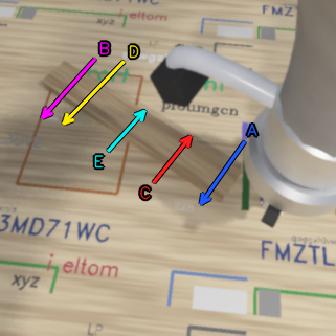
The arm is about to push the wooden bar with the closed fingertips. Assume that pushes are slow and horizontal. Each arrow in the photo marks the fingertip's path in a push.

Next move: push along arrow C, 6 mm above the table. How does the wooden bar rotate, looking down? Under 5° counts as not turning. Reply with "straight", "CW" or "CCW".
CCW
